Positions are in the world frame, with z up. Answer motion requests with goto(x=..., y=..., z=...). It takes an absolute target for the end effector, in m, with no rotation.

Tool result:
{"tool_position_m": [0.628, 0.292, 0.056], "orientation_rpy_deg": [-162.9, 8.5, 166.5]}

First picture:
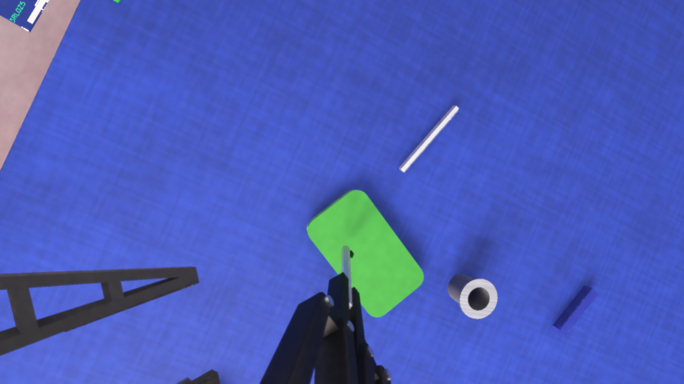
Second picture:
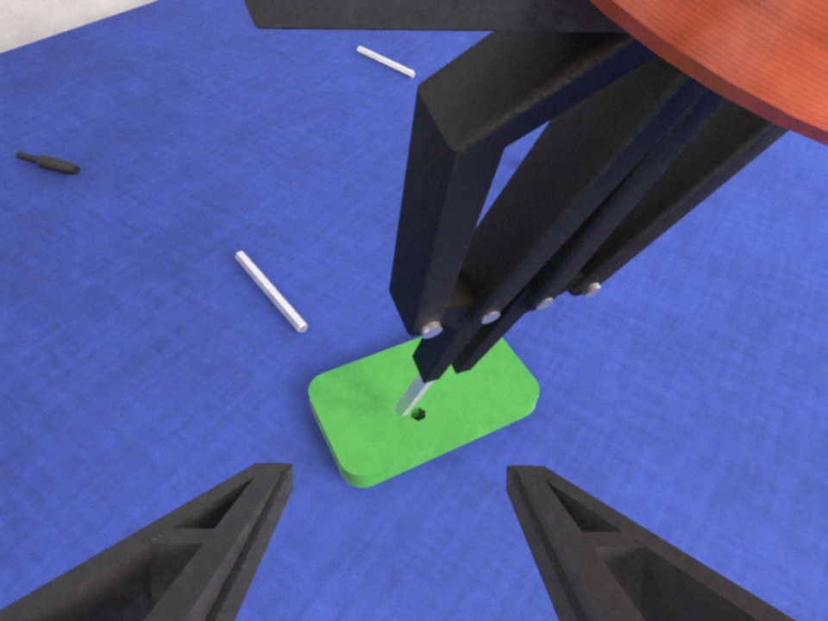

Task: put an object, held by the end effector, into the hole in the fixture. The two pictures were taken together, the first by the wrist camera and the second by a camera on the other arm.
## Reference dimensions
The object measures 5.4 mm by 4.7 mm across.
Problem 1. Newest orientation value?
[-162.9, 8.5, 166.5]

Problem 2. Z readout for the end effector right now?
0.056

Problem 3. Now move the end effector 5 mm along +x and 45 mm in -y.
goto(x=0.633, y=0.247, z=0.056)

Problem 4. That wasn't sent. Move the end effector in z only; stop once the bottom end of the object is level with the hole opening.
goto(x=0.628, y=0.292, z=0.048)
